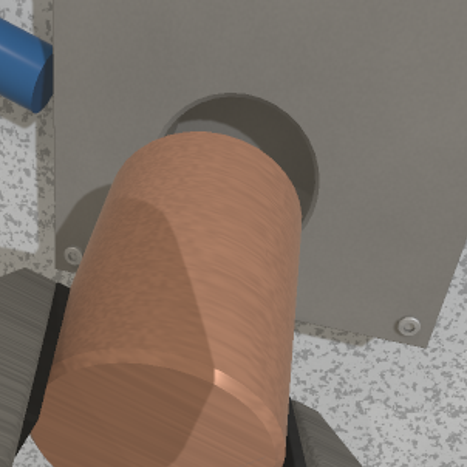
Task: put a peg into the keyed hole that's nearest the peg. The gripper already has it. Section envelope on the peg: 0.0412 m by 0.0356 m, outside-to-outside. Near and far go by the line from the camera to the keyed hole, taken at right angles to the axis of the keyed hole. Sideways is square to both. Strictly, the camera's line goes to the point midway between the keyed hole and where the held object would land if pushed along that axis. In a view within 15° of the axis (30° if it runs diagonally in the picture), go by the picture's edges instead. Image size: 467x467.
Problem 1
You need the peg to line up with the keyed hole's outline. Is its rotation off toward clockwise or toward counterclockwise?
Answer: It's off toward clockwise.

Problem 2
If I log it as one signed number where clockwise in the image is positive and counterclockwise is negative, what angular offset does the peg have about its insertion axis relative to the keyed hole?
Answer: 27°

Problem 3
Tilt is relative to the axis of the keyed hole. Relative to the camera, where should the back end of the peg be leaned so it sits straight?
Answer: Toward the camera

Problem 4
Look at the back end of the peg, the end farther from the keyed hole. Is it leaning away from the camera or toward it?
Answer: Away

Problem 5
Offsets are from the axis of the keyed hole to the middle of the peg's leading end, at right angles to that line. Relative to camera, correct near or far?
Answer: Far

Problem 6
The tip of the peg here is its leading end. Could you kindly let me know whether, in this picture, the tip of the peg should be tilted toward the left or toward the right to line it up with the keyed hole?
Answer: The tip should be tilted toward the right.

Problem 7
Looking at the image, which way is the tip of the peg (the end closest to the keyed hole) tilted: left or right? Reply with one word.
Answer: left
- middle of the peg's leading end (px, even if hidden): (203, 218)
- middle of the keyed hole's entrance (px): (231, 183)
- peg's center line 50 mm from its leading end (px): (154, 432)
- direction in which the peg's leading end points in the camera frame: [0.18, -0.73, 0.66]
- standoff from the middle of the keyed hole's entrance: 28.4 mm
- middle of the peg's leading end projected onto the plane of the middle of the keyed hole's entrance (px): (233, 168)
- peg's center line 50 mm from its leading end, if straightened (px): (113, 365)
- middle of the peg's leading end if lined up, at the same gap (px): (201, 234)
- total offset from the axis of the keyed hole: 3.3 mm
